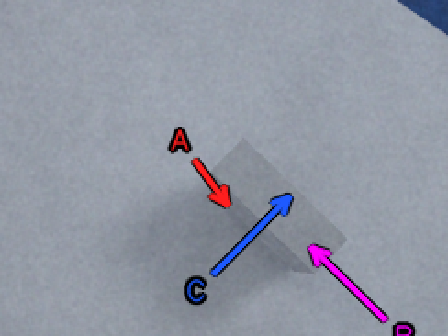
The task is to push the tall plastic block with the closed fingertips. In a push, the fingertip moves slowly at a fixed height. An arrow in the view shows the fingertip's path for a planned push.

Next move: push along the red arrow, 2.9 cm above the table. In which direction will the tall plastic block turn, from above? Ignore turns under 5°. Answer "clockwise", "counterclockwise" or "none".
counterclockwise
